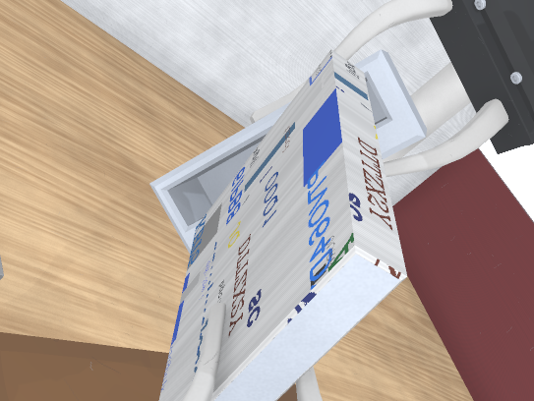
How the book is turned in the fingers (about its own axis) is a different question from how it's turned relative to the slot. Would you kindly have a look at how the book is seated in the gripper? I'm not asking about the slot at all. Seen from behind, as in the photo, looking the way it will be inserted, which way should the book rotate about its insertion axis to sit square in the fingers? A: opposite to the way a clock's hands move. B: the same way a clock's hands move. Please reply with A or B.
A
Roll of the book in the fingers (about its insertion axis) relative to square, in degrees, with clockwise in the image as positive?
31°
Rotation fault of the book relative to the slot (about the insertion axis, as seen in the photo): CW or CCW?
CCW
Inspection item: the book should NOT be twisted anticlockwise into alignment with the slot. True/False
True
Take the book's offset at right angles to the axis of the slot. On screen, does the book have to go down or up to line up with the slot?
Down
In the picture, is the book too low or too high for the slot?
It's too high in the picture.
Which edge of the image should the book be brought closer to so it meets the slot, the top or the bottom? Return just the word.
bottom
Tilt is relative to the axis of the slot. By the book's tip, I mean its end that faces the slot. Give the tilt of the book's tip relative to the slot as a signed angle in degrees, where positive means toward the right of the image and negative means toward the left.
-11°
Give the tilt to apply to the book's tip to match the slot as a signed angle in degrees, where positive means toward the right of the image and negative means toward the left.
+11°
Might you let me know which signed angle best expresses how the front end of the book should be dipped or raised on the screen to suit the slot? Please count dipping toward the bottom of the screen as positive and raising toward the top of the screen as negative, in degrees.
+22°
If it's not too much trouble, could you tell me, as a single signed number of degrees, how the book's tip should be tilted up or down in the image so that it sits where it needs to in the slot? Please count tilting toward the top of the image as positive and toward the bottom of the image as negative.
-22°
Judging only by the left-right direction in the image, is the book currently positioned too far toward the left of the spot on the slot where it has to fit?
No
